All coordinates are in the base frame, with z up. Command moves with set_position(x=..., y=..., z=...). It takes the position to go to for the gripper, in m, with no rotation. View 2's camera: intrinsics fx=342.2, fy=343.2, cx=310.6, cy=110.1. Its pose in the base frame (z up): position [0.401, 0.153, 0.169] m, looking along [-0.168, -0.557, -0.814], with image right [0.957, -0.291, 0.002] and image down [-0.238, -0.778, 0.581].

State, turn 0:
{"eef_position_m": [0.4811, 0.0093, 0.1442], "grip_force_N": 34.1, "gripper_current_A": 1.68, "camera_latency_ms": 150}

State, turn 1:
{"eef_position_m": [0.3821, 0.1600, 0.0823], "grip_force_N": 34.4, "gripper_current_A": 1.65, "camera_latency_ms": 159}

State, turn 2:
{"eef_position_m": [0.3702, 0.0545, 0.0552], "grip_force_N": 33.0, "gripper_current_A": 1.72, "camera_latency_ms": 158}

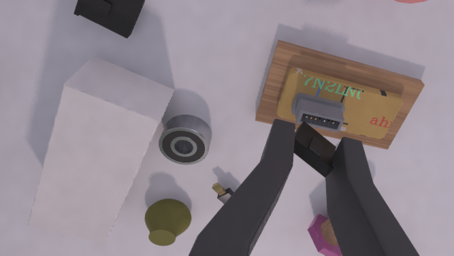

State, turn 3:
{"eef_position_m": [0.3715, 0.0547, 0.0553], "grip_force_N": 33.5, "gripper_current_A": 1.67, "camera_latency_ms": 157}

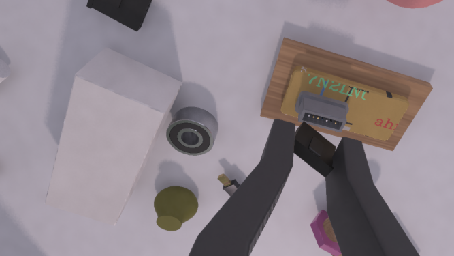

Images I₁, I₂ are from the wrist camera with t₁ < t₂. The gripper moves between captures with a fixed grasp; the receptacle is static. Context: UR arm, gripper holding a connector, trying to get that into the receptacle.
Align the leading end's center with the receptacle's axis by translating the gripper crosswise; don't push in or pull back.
set_position(x=0.3743, y=0.0532, z=0.0553)
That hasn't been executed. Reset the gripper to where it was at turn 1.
set_position(x=0.3821, y=0.1600, z=0.0823)
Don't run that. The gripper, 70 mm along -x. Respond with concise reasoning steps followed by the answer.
Now at [0.3715, 0.0547, 0.0553]
Move by [-0.0700, 0.0000, 0.0000]
x: 0.3715 - 0.0700 = 0.3015
y: 0.0547 + 0.0000 = 0.0547
z: 0.0553 + 0.0000 = 0.0553
=> set_position(x=0.3015, y=0.0547, z=0.0553)
